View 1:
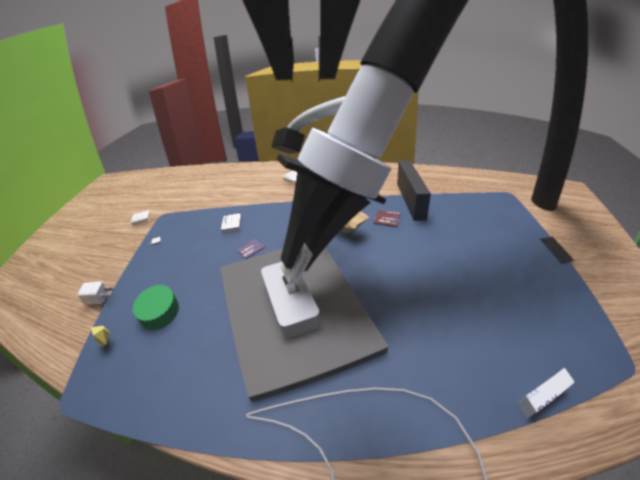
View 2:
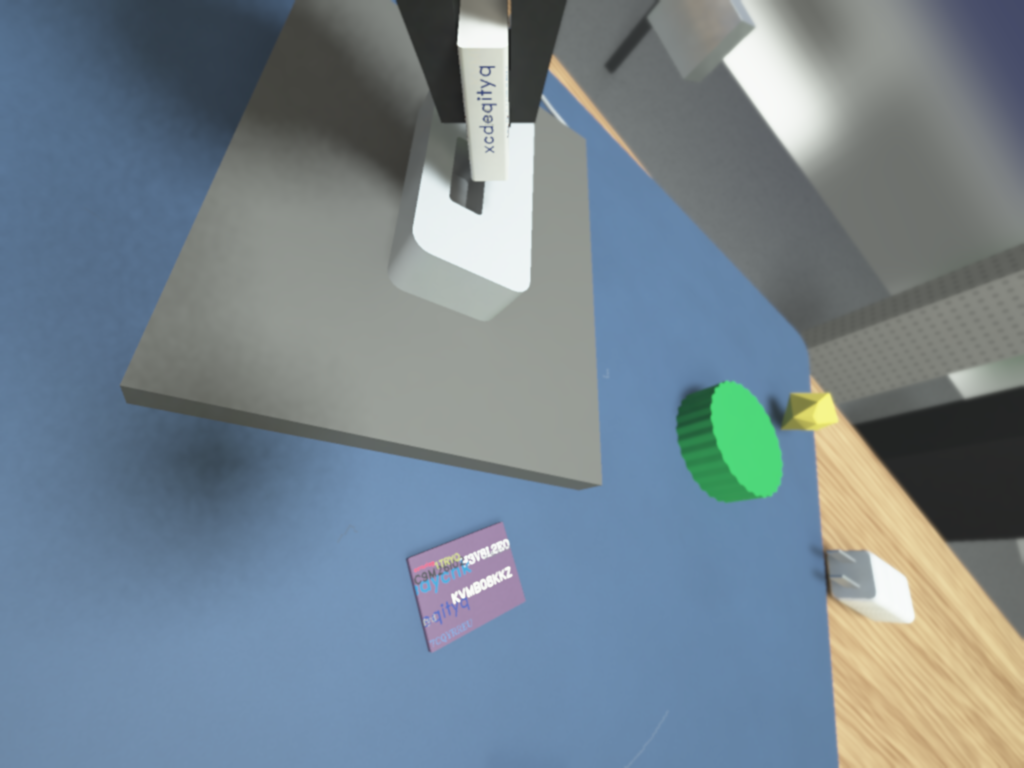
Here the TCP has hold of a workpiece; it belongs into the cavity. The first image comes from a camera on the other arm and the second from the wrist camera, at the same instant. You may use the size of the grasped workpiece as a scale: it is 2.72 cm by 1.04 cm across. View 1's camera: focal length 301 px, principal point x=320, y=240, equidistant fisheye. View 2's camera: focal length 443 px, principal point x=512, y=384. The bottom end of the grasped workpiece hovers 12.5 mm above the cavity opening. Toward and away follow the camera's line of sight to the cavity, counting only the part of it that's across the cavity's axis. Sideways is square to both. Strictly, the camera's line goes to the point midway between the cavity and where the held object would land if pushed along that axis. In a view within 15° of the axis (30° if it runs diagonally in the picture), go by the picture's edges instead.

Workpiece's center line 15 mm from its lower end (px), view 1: x=294, y=263
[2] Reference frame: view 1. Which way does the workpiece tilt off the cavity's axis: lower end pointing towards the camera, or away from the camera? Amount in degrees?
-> 9.4° towards
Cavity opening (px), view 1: x=290, y=283
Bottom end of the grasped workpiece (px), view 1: x=288, y=275
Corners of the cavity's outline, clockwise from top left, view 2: x=457, y=135, x=487, y=153, x=482, y=217, x=448, y=199
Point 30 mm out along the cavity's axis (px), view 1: x=285, y=261
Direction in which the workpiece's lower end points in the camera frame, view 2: [0.00, 0.37, 0.93]
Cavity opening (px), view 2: x=469, y=175
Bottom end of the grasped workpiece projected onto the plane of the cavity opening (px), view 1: x=290, y=283
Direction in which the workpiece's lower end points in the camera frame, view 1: [-0.43, 0.83, 0.34]
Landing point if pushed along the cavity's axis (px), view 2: x=470, y=175
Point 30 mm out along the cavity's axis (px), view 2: x=524, y=95
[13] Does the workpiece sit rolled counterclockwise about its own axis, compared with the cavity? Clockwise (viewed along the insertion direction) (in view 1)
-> Yes
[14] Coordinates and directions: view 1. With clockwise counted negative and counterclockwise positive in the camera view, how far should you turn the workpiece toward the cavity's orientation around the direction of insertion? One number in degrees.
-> -3.2°
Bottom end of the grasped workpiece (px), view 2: x=490, y=145
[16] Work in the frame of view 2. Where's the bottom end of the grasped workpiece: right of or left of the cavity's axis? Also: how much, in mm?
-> 0.2 mm right
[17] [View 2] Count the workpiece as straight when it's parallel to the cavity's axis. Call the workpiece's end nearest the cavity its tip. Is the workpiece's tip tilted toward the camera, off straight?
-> No.
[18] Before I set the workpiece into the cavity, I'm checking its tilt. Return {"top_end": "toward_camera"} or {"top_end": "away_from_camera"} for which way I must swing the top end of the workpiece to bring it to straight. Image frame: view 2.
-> {"top_end": "away_from_camera"}
